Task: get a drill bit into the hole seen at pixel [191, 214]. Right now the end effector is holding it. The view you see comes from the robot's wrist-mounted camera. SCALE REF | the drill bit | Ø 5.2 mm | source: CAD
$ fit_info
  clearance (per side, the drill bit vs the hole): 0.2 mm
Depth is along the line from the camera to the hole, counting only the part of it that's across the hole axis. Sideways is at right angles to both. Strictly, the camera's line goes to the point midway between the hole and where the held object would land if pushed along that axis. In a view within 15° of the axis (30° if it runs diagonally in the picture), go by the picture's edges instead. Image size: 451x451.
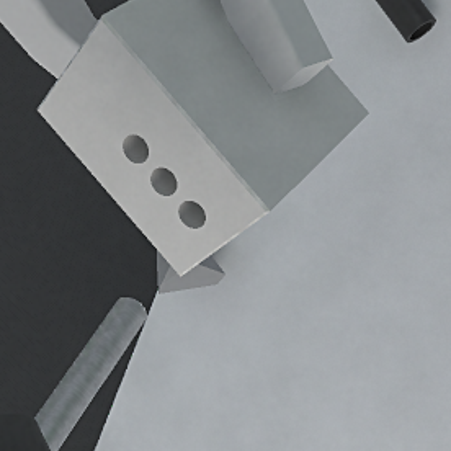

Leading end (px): [133, 307]
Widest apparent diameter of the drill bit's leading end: 27 px
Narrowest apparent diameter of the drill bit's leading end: 15 px
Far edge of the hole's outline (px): [183, 223]
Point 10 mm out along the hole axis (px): [162, 240]
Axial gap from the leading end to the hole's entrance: 30.1 mm
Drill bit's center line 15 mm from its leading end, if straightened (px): [74, 362]
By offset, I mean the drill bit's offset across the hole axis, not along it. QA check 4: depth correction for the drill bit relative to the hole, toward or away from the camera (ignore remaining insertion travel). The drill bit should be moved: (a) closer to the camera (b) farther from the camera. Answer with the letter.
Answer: b
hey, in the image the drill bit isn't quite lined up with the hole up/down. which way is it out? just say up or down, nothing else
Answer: down
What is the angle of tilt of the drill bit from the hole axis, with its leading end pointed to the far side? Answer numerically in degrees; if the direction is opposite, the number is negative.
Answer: -6.6
